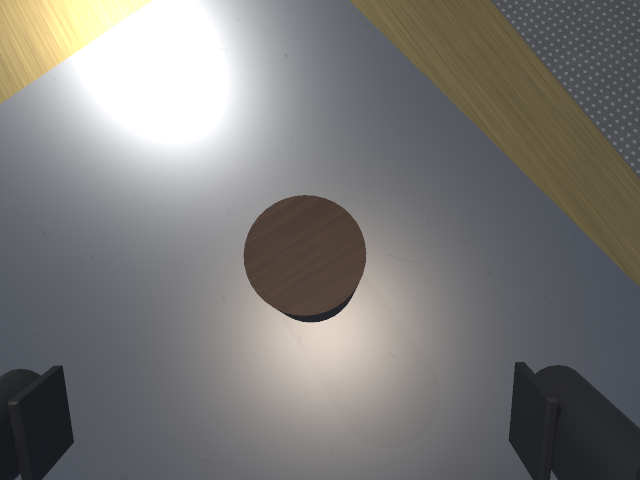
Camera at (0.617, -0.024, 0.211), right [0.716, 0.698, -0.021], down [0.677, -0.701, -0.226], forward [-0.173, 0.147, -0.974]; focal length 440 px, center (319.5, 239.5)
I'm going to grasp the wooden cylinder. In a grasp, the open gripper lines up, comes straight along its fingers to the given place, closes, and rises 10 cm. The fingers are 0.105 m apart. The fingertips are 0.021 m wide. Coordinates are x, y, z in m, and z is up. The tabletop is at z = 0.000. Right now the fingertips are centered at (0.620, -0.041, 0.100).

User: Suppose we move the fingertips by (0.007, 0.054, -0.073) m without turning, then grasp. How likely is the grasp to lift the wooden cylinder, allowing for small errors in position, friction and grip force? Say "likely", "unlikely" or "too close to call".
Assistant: unlikely

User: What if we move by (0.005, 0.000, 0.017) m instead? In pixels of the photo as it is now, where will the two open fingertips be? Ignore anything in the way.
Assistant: (34, 433) and (565, 430)

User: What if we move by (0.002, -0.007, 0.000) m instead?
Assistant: (50, 431) and (497, 429)
